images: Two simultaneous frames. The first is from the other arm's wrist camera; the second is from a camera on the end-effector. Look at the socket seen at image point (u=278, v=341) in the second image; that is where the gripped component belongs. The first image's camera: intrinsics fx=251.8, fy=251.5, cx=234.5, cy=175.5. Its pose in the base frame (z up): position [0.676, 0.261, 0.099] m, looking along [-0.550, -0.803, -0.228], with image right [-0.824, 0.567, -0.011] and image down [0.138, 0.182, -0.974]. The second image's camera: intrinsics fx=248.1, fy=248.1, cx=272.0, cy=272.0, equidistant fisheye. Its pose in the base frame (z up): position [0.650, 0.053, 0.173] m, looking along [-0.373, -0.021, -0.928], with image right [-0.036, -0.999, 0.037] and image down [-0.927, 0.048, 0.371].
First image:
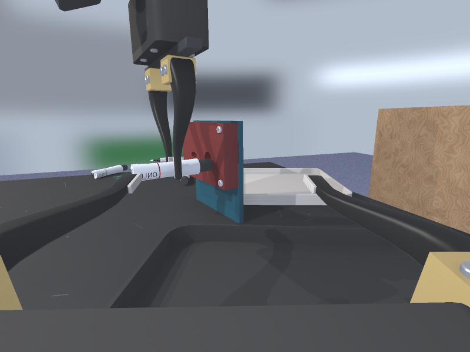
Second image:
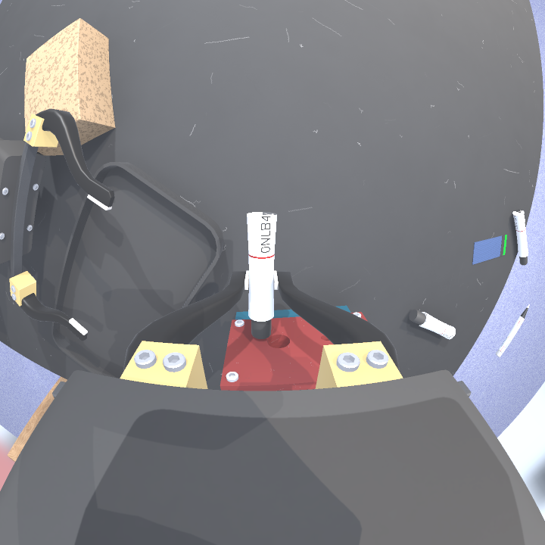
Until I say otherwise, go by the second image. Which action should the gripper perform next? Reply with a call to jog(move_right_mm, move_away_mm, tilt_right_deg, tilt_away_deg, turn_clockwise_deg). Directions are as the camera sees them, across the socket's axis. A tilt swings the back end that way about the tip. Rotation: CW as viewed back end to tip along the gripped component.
jog(9.8, -4.5, -3, 0, 0)
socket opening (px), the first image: (207, 158)
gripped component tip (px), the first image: (210, 164)
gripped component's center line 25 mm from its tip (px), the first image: (184, 167)
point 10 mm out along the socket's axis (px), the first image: (198, 159)
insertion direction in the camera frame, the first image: [0.82, -0.14, 0.55]
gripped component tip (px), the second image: (261, 333)
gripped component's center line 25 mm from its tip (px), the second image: (261, 295)
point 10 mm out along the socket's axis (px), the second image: (278, 326)
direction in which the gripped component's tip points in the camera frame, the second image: [-0.02, 0.93, 0.38]
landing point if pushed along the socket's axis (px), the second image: (261, 337)
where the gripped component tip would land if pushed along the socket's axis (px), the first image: (212, 164)
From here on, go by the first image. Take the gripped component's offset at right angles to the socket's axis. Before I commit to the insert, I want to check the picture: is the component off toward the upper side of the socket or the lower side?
It's off toward the lower side in the picture.
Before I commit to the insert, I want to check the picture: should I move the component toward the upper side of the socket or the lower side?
Move it toward the upper side in the picture.
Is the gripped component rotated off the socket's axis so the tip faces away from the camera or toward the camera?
toward
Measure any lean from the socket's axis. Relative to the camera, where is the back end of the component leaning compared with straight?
Away from the camera
